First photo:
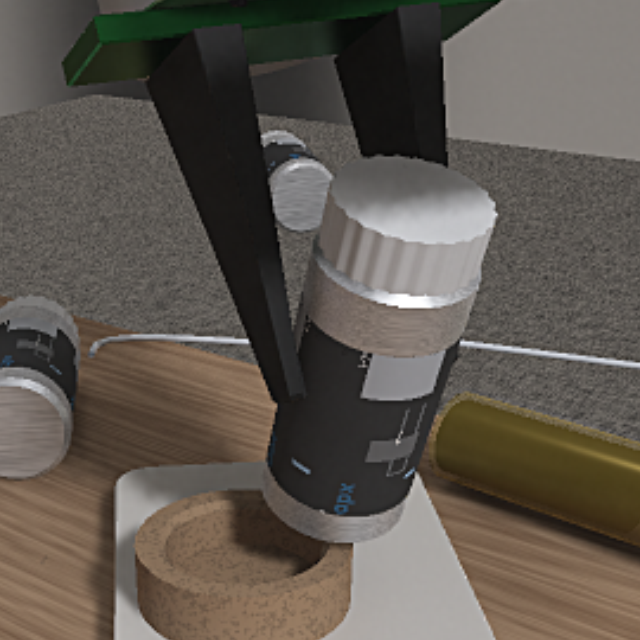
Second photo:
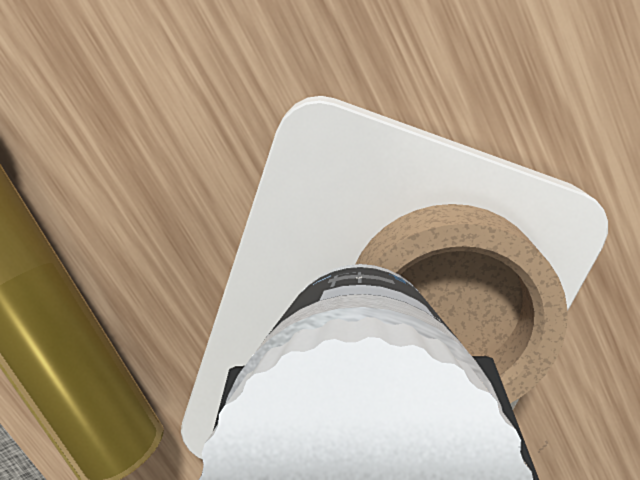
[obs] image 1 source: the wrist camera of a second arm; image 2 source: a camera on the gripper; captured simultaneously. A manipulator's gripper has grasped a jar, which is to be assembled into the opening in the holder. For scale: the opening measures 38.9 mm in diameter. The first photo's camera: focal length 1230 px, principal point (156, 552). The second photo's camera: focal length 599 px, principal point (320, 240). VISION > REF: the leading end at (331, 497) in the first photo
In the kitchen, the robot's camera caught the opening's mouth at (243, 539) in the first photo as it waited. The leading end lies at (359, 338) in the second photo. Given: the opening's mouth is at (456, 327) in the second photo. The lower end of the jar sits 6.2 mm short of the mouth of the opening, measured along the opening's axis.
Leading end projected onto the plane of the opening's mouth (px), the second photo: (359, 325)
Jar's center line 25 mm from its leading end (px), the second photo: (360, 363)
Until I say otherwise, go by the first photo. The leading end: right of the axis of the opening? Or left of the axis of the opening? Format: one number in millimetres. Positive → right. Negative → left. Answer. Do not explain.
21.6
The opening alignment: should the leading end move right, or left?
Left
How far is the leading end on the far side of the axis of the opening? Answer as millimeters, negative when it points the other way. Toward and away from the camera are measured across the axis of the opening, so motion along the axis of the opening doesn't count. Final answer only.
10.8
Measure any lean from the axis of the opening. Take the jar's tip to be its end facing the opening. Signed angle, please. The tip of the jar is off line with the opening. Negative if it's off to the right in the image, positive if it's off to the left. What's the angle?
9°
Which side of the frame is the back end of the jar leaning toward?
Right
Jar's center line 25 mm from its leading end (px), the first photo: (352, 420)
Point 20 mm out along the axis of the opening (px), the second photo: (473, 371)
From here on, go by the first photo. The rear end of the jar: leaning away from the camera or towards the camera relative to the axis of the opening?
Towards
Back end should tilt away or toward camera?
away
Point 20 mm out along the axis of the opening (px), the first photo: (242, 466)
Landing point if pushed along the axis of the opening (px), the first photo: (330, 519)
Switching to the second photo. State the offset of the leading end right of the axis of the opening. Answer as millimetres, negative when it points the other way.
-23.4
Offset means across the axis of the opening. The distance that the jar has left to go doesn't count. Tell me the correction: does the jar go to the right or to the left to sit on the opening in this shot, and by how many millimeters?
To the right, 23.4 millimeters
